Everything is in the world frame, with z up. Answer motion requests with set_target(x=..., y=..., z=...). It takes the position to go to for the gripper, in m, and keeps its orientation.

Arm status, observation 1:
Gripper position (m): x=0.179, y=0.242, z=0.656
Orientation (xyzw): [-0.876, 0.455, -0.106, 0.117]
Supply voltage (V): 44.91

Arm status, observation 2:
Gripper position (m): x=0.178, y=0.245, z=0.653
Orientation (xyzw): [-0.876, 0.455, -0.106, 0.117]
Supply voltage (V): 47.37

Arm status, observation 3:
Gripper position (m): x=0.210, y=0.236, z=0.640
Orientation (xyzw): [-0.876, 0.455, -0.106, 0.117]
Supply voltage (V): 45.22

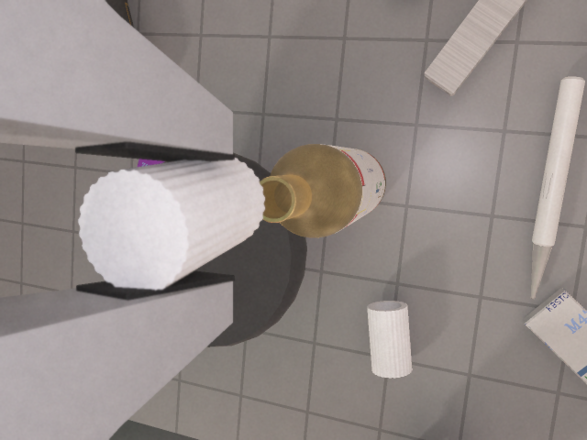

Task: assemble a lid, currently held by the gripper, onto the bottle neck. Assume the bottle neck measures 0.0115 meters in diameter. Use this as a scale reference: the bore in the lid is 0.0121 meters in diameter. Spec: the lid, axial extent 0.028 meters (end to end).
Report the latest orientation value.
[-0.876, 0.455, -0.106, 0.117]
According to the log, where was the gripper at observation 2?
x=0.178, y=0.245, z=0.653
